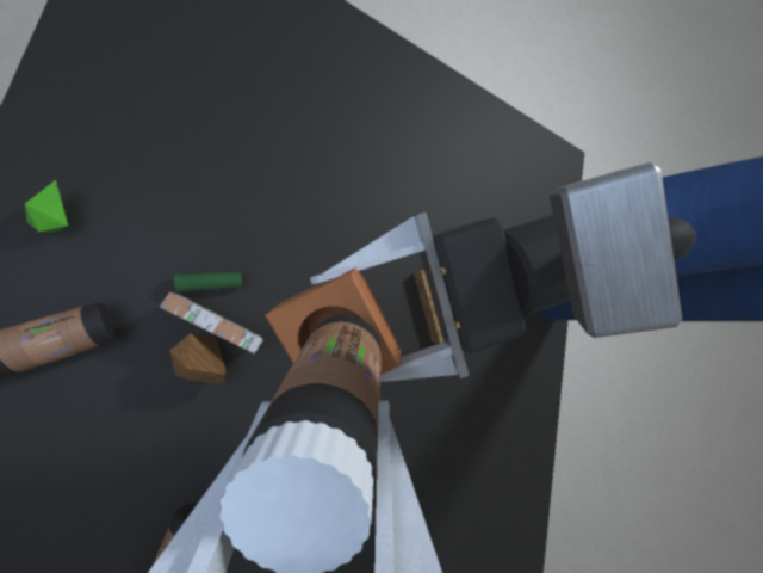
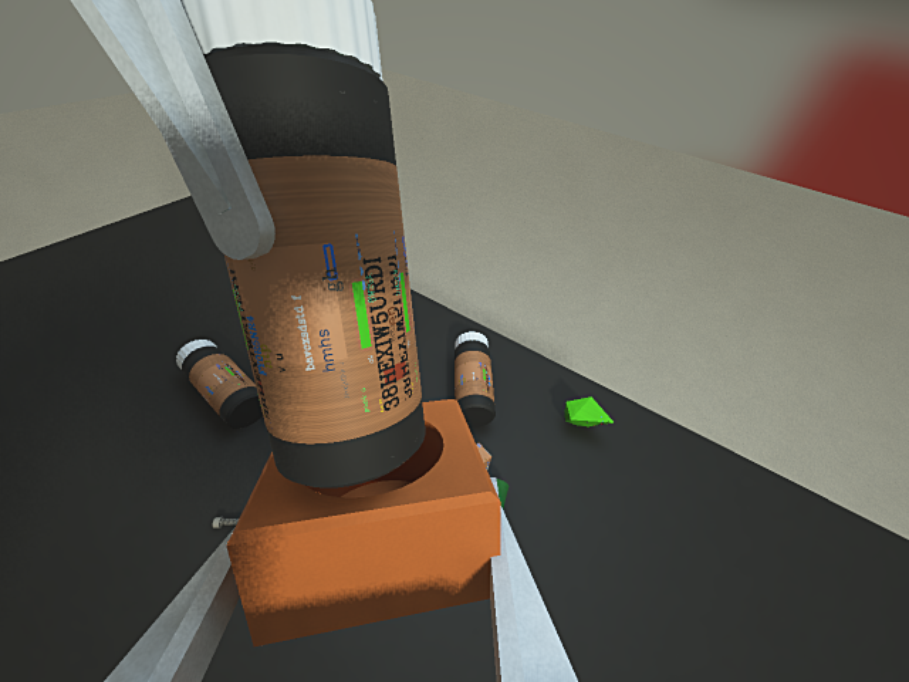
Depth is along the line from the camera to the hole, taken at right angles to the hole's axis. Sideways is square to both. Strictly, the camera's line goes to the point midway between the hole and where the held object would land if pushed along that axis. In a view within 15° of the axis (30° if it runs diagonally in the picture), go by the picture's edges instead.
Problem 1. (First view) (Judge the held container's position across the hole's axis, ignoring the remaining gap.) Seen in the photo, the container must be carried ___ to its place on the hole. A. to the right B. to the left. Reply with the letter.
B
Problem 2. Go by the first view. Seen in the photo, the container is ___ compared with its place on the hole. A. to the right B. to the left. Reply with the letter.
A
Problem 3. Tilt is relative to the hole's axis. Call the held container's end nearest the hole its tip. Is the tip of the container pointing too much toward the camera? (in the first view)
Yes
